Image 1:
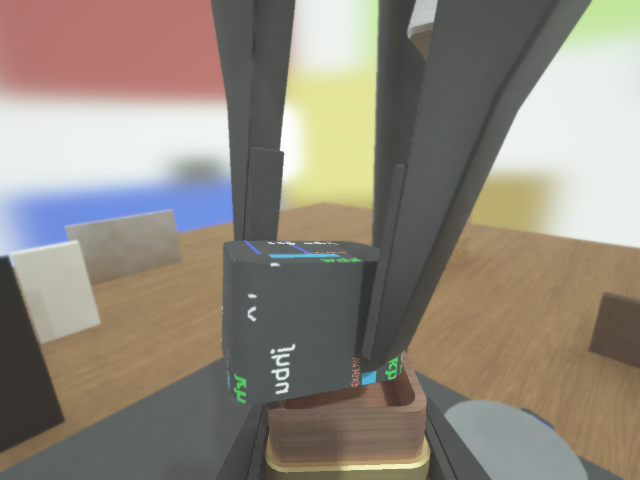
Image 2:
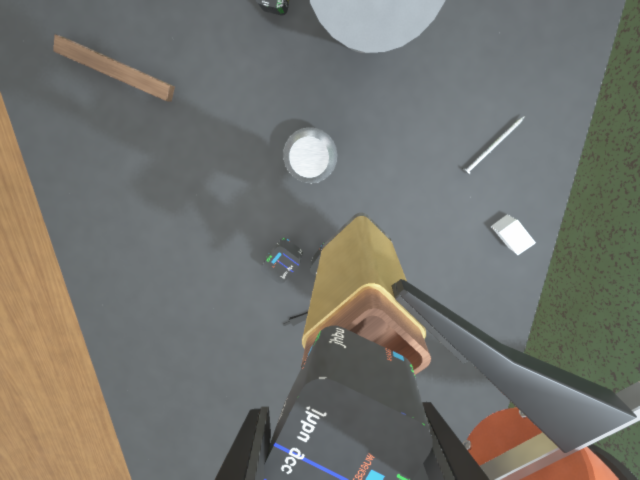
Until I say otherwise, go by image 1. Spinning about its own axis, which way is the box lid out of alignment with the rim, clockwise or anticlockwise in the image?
It's out anticlockwise.

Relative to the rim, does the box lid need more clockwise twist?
Yes.

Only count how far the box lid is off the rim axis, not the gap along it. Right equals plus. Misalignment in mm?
-9.5 mm

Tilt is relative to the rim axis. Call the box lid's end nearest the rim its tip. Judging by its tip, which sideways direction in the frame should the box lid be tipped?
Right

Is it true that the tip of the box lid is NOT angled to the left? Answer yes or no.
no

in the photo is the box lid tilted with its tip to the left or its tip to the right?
left

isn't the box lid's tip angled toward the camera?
yes

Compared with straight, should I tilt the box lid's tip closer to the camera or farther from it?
Farther from the camera.

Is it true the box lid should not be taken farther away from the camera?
No

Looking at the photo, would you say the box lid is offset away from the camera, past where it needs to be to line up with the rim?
No

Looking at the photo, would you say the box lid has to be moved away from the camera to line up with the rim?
Yes

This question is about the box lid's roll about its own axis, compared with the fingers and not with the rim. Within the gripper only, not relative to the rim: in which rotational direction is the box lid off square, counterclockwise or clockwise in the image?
Clockwise

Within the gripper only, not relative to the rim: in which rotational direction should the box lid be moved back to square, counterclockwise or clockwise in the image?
Counterclockwise

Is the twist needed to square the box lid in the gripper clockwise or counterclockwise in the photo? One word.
counterclockwise
